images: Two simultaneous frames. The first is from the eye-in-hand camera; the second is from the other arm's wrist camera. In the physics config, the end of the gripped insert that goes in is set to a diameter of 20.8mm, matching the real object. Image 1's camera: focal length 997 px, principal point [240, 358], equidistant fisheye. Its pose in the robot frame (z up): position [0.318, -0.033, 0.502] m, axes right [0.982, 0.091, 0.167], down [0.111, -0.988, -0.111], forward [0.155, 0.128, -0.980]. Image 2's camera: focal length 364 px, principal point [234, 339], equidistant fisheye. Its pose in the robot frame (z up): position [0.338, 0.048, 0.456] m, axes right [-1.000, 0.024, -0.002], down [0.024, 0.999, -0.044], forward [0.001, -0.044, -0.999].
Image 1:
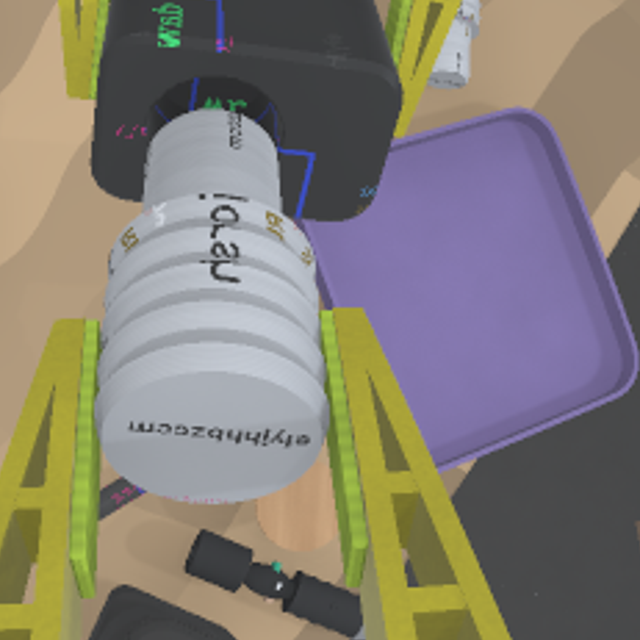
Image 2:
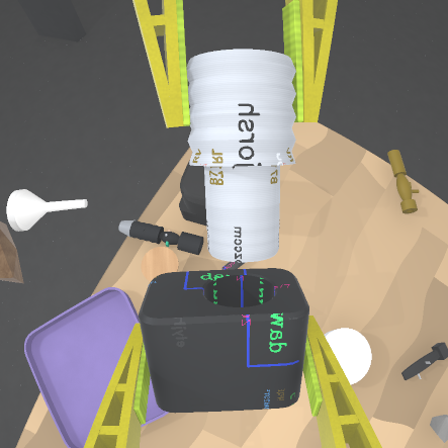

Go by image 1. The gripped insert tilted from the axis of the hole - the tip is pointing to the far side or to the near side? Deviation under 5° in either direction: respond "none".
none
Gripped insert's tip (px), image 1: [212, 159]
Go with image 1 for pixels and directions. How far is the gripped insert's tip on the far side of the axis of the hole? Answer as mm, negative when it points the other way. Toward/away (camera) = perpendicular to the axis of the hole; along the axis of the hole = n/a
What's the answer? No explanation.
-5.3
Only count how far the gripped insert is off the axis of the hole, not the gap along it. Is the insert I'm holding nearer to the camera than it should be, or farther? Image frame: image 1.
It's nearer than it should be.
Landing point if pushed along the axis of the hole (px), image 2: [243, 295]
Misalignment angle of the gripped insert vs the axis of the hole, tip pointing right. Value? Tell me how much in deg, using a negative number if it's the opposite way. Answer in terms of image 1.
1
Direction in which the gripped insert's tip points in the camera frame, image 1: [-0.02, -0.75, 0.66]
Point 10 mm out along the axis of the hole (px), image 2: [239, 260]
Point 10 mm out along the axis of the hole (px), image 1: [213, 168]
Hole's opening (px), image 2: [239, 288]
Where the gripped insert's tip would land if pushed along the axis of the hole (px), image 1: [211, 110]
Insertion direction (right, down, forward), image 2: [0.02, 0.82, 0.57]
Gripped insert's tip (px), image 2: [243, 251]
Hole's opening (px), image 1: [213, 136]
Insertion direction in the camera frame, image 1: [-0.03, -0.72, 0.70]
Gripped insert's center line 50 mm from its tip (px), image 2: [240, 78]
